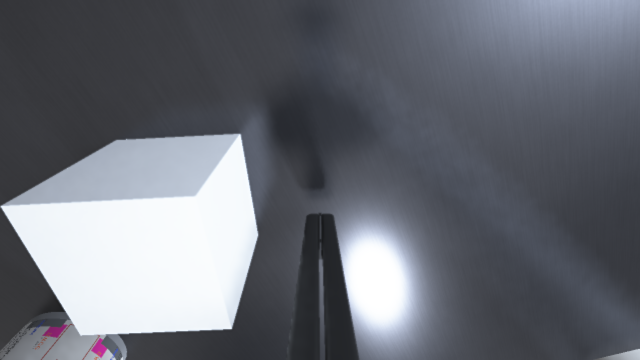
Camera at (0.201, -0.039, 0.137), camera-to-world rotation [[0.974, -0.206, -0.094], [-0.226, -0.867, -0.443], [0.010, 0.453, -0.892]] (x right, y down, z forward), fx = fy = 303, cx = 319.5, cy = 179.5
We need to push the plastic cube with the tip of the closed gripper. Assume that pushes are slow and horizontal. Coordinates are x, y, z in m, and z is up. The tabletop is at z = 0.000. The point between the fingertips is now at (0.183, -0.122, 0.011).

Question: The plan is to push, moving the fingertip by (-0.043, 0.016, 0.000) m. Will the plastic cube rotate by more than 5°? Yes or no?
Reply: No

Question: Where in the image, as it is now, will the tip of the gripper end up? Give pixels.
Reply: (227, 207)

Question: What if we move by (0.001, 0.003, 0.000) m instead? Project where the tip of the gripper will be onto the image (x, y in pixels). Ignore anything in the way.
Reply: (320, 211)

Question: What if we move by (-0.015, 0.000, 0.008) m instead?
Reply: (290, 231)
